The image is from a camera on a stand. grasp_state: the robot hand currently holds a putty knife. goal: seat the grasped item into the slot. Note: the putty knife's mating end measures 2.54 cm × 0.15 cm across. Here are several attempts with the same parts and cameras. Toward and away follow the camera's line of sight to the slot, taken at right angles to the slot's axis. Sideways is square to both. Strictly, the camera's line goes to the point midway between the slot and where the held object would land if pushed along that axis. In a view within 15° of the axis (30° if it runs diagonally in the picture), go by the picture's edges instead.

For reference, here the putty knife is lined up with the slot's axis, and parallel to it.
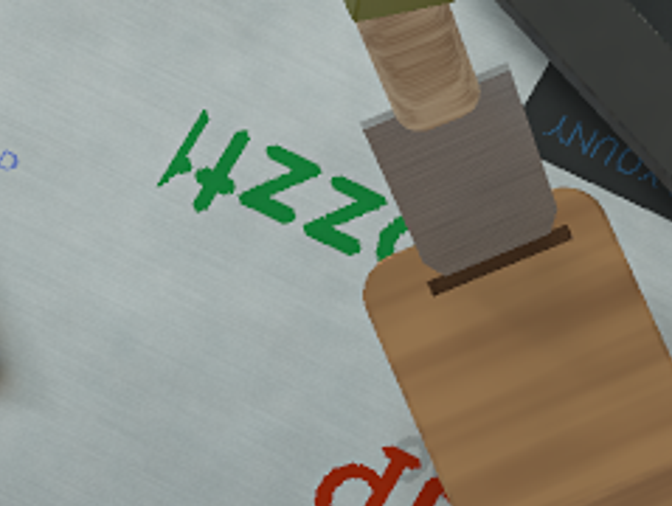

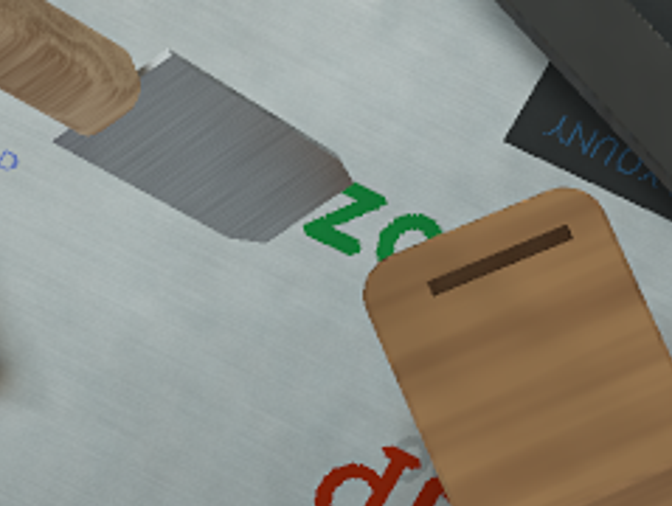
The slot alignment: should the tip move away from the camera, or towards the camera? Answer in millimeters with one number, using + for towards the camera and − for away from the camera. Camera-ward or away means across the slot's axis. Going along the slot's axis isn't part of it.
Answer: 20.6
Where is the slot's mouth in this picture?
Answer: (500, 260)
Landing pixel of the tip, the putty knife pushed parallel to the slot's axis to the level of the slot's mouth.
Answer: (315, 223)

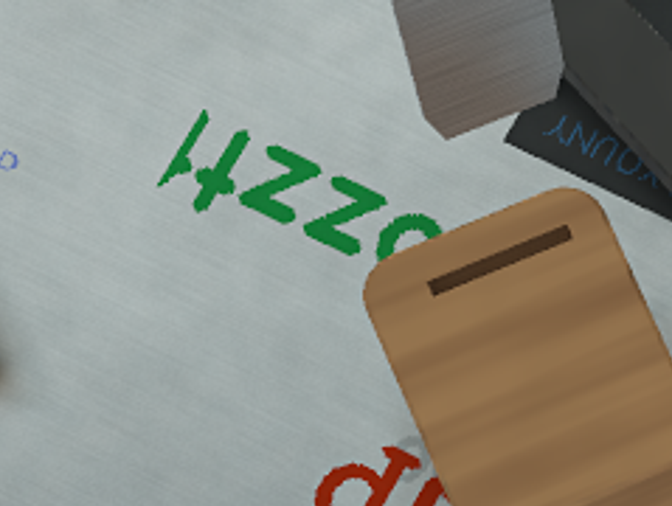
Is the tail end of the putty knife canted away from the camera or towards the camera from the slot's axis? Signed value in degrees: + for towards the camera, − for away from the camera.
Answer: -6
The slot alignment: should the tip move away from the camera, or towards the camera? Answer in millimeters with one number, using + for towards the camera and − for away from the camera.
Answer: 11.8
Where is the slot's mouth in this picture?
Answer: (500, 260)
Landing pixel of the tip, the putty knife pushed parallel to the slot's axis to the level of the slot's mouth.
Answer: (524, 187)

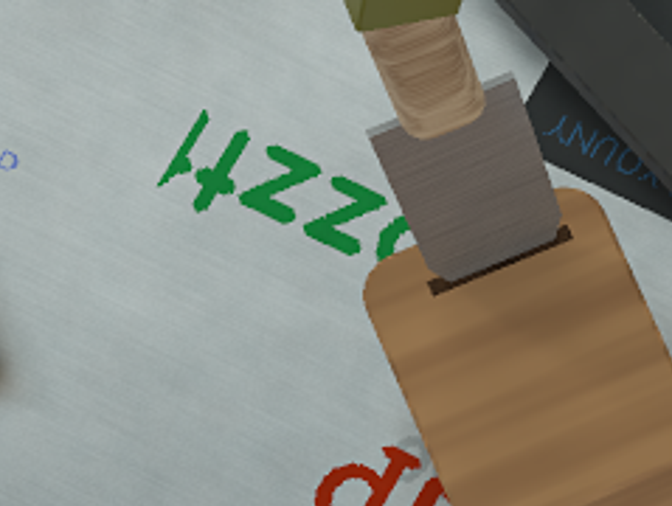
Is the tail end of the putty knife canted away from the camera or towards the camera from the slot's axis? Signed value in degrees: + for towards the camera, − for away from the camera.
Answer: 0
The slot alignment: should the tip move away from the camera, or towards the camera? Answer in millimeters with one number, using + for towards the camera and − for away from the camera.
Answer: 0.0
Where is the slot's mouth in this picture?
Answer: (500, 260)
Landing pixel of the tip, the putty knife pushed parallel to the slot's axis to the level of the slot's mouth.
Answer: (502, 259)

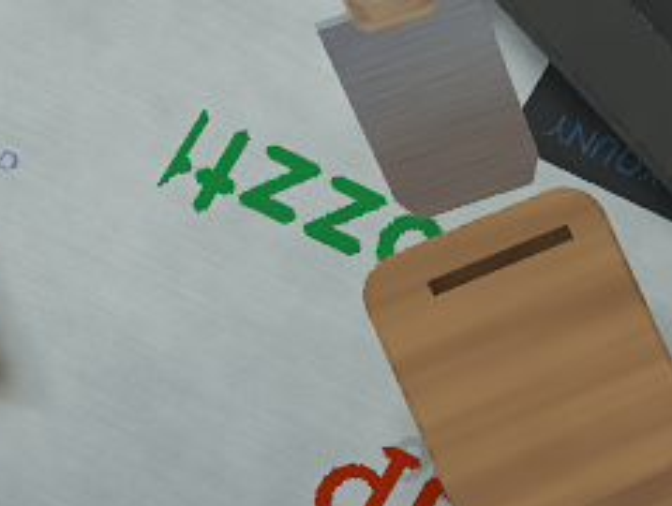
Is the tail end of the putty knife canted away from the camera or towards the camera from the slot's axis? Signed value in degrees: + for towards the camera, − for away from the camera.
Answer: -6
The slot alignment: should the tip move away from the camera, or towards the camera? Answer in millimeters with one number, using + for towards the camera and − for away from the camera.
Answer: 0.3
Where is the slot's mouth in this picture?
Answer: (500, 260)
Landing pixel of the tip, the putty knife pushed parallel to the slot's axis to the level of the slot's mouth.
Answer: (499, 258)

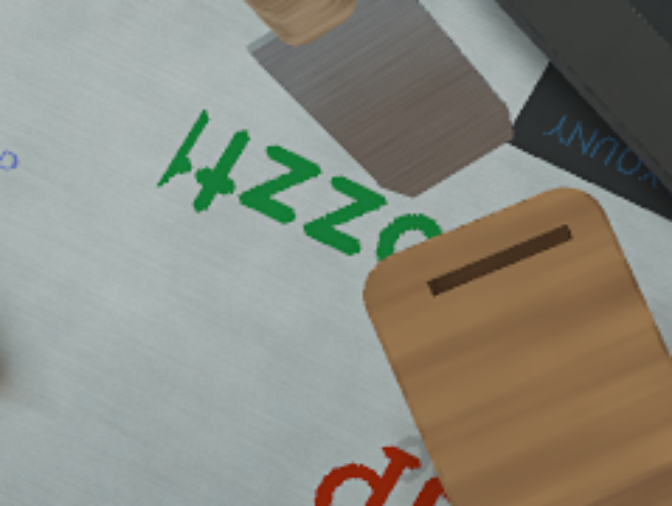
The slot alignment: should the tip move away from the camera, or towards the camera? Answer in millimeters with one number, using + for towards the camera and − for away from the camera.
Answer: 5.9
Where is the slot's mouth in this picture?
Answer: (500, 260)
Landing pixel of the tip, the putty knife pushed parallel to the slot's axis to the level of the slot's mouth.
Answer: (488, 232)

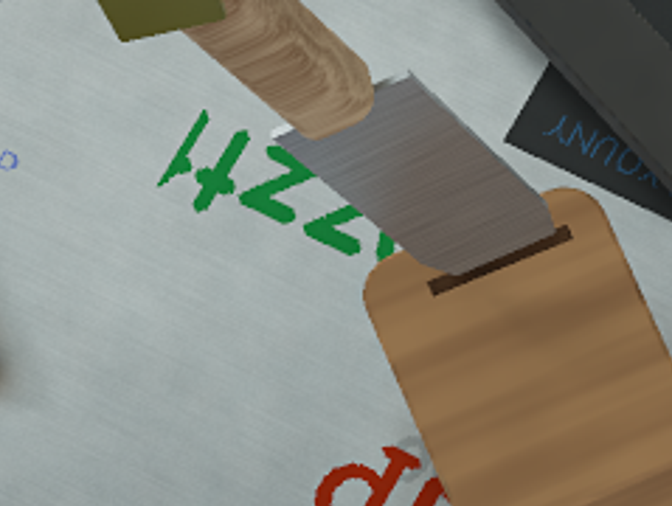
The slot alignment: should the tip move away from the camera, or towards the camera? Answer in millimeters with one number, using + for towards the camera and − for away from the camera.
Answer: -2.2
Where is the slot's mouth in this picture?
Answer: (500, 260)
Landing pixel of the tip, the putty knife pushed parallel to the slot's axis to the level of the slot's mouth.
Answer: (511, 268)

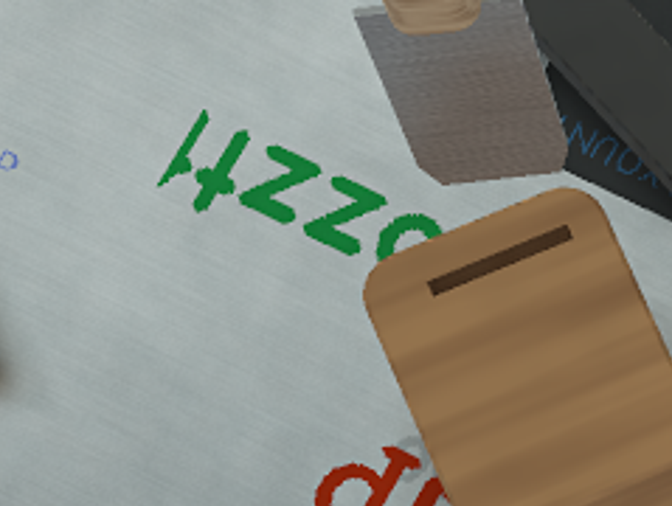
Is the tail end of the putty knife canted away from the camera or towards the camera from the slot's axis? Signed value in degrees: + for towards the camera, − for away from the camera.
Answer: 0
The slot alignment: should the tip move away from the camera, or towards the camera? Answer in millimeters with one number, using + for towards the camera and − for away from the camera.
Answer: 1.1
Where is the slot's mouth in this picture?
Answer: (500, 260)
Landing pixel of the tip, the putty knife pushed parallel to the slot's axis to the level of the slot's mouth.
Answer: (526, 244)
